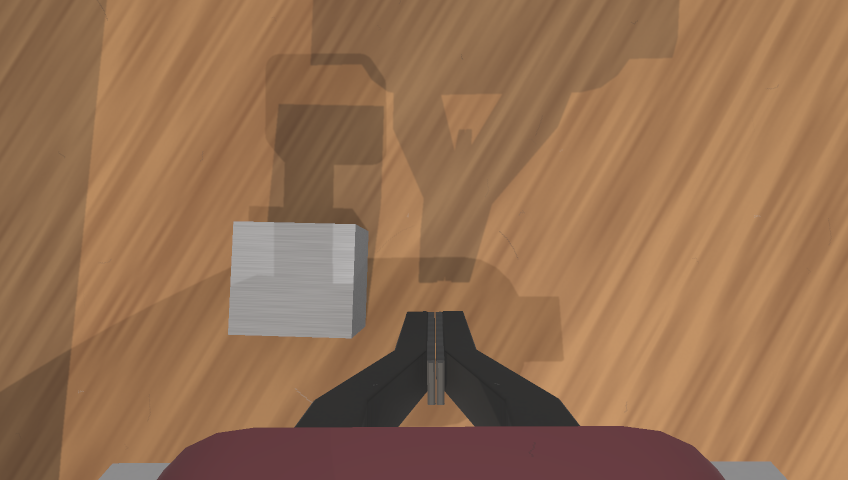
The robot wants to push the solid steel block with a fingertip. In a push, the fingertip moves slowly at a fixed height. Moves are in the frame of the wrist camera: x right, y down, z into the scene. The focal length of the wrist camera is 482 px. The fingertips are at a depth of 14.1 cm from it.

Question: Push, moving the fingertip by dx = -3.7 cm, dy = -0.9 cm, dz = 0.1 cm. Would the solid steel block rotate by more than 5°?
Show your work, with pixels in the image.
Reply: The push goes from (435, 330) to (309, 299).
In the image, it goes mostly left.
The center of mass is at (304, 278).
The push's line passes below the center of mass.
Pushing left, below the center of mass, turns it clockwise.
Answer: Yes
